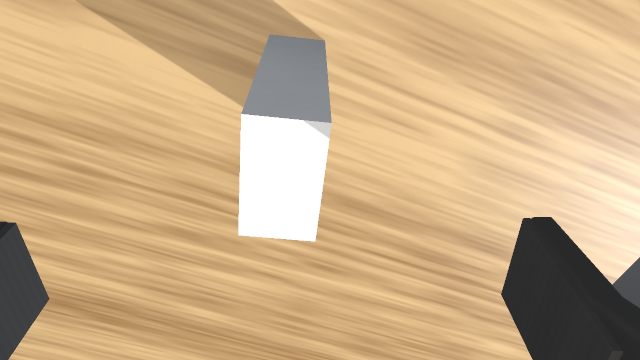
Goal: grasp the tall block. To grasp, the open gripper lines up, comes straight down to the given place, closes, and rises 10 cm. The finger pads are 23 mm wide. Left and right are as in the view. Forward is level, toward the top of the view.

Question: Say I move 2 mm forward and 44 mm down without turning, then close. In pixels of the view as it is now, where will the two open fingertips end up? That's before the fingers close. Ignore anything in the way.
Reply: (106, 162) and (458, 160)

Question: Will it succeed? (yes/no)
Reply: yes

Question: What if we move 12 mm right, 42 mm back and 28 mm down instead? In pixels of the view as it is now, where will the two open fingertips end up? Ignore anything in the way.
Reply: (159, 300) and (487, 297)

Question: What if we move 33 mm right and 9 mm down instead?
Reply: (186, 235) and (626, 231)

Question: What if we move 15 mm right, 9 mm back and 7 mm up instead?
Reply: (97, 311) and (579, 306)

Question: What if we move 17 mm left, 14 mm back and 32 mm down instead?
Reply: (49, 228) and (407, 225)

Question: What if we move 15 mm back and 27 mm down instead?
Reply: (98, 238) and (466, 235)

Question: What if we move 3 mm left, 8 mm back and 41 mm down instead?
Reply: (102, 194) and (447, 191)

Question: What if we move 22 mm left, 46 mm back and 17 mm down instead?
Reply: (43, 336) and (390, 332)
